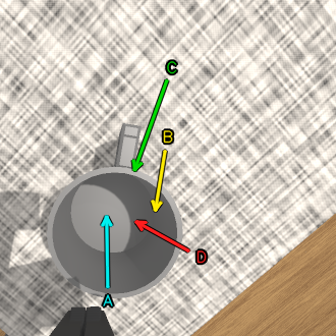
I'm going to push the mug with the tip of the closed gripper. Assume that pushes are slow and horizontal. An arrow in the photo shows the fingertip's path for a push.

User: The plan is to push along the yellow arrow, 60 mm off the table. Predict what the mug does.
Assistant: It slides, and turns clockwise by about 25° (seen from above).
